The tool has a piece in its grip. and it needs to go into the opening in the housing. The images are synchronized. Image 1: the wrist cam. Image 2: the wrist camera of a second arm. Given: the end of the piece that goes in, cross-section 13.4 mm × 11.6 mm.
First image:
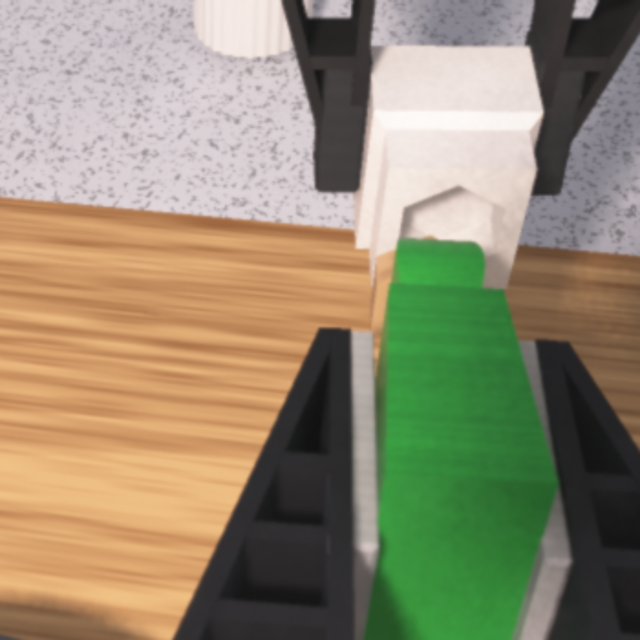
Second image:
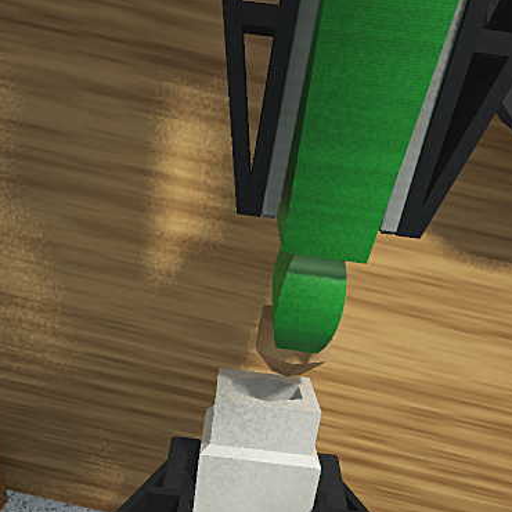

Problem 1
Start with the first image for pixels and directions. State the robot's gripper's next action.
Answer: Tilt the piece's back end 7 degrees further from the camera, pivoting on its tip. Shift the piece 3.7 mm to the right and 2.2 mm nearer to the camera. Then guide it straight in.
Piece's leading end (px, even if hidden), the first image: (421, 263)
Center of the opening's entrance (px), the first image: (449, 230)
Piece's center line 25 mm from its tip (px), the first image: (431, 397)
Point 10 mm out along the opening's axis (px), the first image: (456, 287)
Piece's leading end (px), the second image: (285, 369)
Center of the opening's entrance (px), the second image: (265, 388)
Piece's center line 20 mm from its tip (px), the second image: (314, 248)
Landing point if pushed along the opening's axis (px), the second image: (283, 385)
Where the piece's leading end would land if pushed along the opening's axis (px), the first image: (420, 249)

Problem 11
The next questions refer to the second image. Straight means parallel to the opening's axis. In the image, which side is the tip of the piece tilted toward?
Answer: Left

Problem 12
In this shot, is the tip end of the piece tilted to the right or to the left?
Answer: It's tilted to the left.
